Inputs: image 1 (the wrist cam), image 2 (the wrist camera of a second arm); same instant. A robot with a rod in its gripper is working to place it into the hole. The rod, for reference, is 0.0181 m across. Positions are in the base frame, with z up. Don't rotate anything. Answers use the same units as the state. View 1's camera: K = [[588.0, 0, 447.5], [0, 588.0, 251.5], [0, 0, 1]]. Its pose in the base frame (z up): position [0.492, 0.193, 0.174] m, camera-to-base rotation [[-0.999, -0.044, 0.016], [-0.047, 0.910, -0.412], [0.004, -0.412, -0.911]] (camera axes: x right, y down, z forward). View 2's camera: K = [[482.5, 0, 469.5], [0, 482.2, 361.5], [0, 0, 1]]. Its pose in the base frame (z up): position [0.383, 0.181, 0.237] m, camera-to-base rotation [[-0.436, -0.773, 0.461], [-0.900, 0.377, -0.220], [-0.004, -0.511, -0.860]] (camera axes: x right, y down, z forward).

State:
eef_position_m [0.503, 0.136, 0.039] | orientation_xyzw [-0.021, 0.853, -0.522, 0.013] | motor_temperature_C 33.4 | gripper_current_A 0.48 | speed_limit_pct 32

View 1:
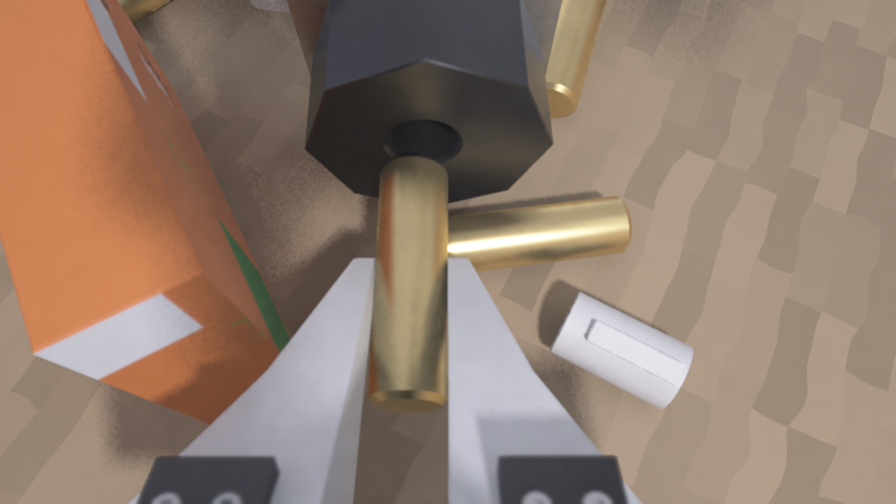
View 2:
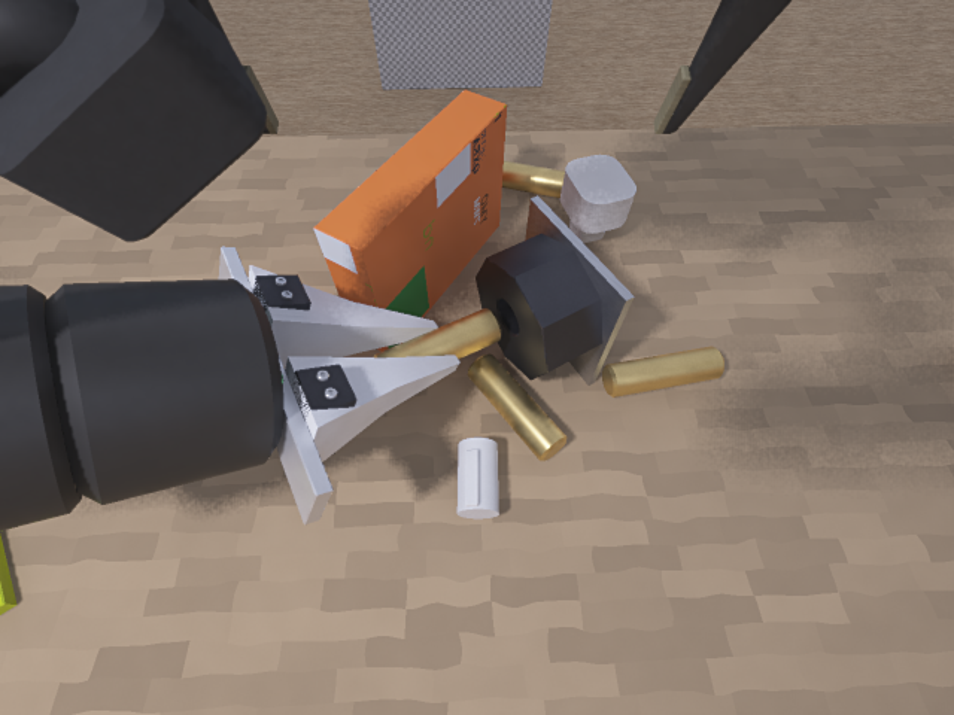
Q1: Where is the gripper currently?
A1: [0.503, 0.136, 0.039]
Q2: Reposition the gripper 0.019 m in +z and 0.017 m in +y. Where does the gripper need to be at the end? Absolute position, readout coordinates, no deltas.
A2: [0.503, 0.153, 0.058]
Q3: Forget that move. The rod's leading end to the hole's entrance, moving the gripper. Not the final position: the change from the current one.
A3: [-0.002, -0.006, 0.004]
